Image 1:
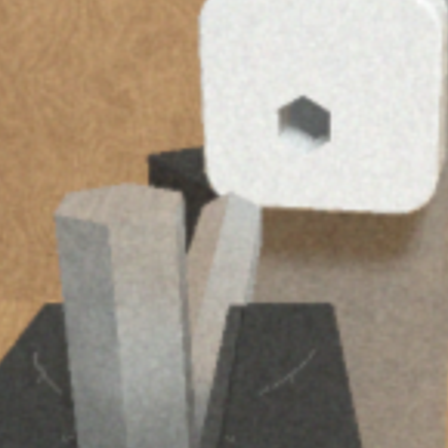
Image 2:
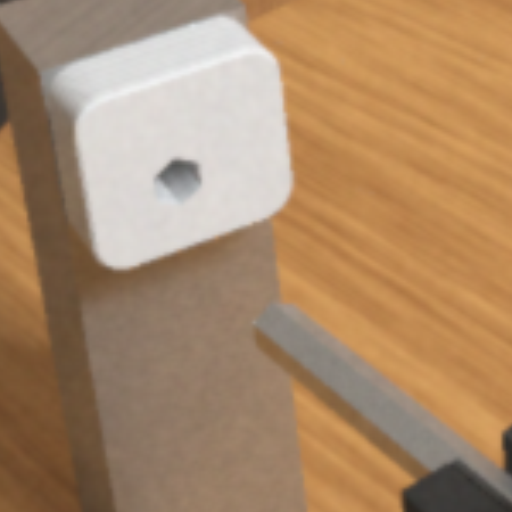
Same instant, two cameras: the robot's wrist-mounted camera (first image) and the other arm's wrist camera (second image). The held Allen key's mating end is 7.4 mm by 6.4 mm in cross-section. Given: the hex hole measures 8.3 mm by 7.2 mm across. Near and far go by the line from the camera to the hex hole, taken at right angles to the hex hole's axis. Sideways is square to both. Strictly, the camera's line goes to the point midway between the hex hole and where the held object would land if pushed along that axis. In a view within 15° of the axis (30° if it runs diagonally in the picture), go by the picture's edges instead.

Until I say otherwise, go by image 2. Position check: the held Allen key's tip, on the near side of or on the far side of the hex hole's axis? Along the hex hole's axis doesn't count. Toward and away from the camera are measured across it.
far side
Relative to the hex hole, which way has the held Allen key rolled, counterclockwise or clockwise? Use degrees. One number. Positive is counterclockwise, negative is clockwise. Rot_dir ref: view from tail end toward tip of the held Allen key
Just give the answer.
0
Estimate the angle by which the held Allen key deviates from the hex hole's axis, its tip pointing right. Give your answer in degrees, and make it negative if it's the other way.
-8
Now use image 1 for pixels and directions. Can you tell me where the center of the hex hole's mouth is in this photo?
(303, 125)
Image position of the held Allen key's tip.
(232, 221)
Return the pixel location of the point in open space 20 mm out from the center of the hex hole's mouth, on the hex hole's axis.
(272, 166)
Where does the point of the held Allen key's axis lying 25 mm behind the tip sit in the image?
(212, 307)
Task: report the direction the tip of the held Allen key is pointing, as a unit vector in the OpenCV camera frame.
[0.00, -0.44, 0.90]
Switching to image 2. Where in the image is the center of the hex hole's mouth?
(177, 182)
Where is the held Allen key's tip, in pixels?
(272, 323)
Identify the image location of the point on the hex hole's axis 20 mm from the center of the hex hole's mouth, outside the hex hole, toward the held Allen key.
(235, 250)
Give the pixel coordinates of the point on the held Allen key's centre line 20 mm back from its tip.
(364, 398)
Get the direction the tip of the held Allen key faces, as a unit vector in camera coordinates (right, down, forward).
[-0.57, -0.30, 0.76]
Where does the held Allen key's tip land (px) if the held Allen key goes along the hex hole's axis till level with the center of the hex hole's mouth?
(171, 199)
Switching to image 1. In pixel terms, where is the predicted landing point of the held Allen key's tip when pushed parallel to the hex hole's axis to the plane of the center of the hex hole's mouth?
(293, 142)
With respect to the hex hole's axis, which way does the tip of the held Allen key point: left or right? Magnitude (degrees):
9° left
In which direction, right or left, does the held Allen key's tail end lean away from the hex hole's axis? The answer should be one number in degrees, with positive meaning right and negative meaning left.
9
